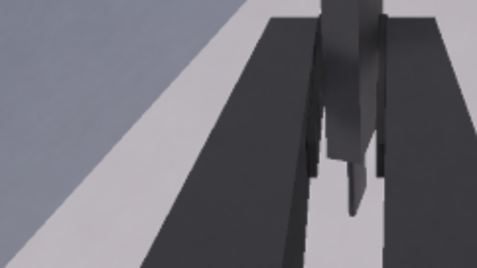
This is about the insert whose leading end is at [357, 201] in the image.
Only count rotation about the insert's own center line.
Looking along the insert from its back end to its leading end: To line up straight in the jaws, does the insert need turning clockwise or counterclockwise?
Counterclockwise
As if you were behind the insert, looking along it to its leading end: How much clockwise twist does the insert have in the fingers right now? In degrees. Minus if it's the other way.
14.0
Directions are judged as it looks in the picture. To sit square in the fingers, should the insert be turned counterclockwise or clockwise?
Counterclockwise
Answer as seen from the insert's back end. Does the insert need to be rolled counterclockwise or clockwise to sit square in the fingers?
Counterclockwise
